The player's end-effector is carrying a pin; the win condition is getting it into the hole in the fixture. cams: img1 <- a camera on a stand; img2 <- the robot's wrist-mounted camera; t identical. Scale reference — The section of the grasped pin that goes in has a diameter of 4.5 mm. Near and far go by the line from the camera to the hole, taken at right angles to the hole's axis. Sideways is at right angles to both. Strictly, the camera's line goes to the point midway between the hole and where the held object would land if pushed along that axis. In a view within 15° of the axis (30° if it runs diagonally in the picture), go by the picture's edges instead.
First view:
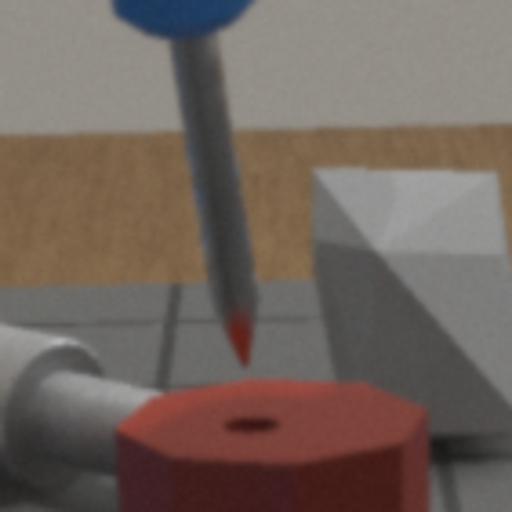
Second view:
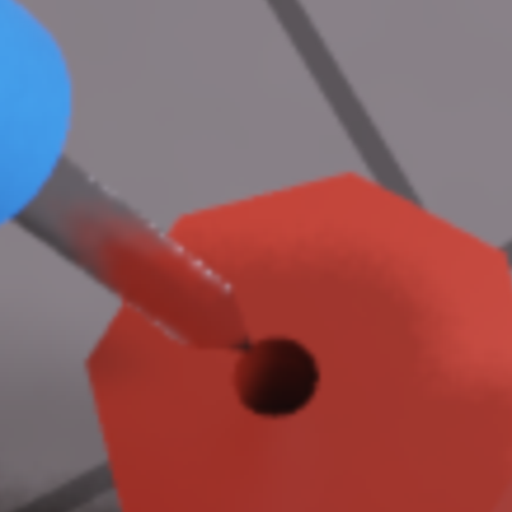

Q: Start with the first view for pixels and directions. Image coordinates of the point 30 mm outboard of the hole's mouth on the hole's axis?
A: (243, 111)

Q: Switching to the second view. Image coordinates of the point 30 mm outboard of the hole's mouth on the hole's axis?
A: (196, 195)

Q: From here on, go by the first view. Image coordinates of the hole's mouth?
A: (251, 424)

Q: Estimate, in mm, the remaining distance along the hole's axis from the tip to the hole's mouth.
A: 6.0 mm

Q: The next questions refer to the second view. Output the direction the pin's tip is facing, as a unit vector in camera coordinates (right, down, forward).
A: [0.26, 0.19, 0.95]

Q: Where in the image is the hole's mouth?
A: (275, 377)

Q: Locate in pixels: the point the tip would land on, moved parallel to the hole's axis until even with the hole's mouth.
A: (261, 377)

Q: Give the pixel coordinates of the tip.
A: (247, 346)

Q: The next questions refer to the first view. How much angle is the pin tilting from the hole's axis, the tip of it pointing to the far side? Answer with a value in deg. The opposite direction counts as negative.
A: 13

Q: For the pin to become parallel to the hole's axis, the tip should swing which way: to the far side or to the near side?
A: near side

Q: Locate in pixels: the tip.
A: (245, 365)

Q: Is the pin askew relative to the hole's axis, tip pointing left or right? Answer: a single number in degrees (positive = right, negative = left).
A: 7

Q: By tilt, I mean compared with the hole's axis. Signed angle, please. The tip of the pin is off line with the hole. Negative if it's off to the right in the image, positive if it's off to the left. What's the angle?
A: -7°

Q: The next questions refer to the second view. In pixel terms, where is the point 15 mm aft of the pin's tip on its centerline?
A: (141, 266)

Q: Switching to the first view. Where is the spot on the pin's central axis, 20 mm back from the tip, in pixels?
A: (214, 173)

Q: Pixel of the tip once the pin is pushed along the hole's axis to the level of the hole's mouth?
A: (247, 427)

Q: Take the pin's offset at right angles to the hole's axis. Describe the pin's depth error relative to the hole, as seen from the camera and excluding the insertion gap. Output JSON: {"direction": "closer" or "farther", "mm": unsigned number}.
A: {"direction": "closer", "mm": 0.8}

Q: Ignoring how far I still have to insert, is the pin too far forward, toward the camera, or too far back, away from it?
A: It's too far forward.
